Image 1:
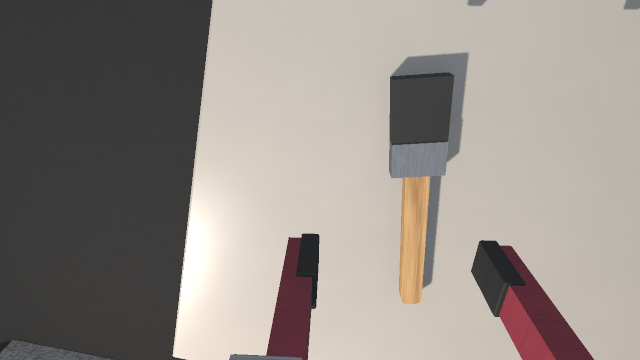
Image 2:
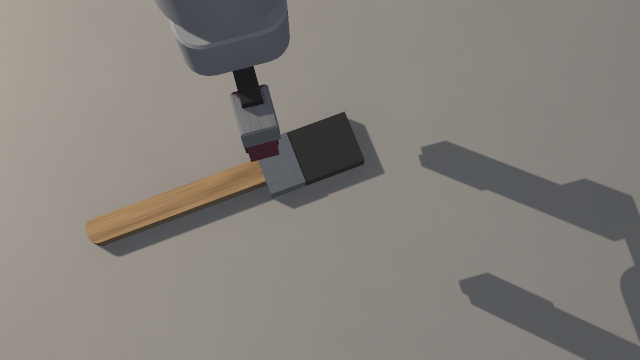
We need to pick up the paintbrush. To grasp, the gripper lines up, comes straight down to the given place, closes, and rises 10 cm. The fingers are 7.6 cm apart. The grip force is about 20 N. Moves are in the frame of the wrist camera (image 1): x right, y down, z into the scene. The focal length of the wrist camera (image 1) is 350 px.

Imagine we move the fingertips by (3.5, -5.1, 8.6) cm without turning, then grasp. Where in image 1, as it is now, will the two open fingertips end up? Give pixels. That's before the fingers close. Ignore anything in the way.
(367, 158) and (471, 161)

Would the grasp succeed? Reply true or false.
true

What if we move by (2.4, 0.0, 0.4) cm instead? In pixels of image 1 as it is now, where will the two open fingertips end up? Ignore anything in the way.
(367, 248) and (519, 254)

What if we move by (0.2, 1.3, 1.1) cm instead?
(322, 269) and (469, 275)

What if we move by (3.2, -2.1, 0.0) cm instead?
(384, 207) and (540, 213)

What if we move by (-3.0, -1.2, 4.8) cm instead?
(272, 216) and (392, 220)

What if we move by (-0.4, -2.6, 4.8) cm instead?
(313, 193) and (434, 197)

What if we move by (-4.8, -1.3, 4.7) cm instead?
(242, 215) and (363, 219)

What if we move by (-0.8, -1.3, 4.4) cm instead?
(306, 215) and (430, 220)
